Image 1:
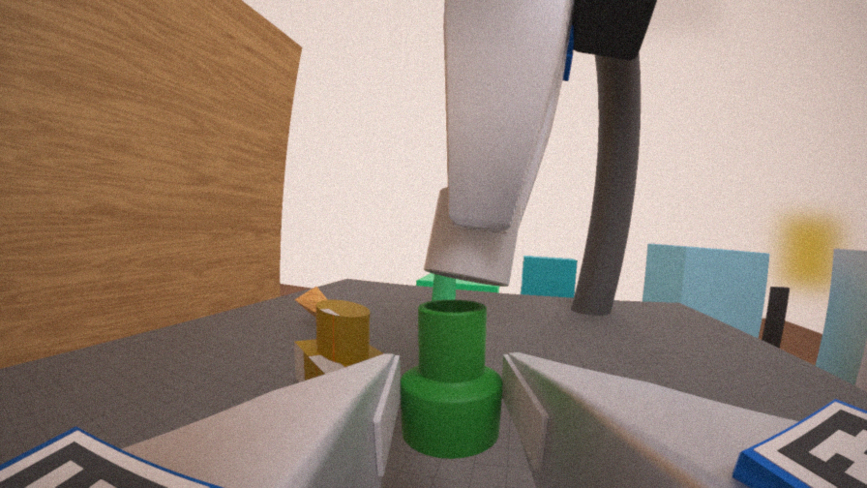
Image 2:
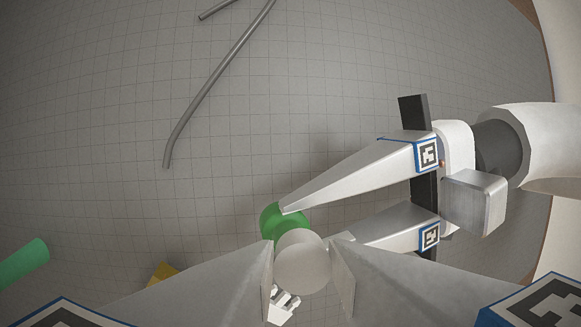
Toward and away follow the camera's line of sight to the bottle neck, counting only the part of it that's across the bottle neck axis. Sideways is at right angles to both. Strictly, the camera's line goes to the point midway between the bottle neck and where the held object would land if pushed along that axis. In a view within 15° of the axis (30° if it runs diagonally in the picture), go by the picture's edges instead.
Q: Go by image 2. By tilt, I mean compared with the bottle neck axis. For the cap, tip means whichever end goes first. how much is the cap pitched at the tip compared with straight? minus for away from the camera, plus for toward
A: -13°
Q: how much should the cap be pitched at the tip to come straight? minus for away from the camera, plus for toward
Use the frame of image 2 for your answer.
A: +13°
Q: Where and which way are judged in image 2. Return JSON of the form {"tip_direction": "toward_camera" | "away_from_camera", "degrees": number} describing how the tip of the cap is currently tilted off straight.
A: {"tip_direction": "away_from_camera", "degrees": 13}
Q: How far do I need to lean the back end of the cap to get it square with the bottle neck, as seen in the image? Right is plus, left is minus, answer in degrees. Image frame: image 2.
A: 7°
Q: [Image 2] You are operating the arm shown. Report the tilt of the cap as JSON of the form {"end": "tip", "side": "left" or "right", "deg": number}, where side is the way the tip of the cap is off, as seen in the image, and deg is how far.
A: {"end": "tip", "side": "right", "deg": 7}
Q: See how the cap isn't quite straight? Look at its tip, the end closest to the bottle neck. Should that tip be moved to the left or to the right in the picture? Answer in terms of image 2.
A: Left
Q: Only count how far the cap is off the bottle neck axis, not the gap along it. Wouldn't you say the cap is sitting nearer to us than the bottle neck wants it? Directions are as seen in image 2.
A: Yes
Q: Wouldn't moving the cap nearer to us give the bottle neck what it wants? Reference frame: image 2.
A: No
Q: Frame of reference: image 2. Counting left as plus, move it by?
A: 2 mm
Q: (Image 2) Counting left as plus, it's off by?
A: -2 mm
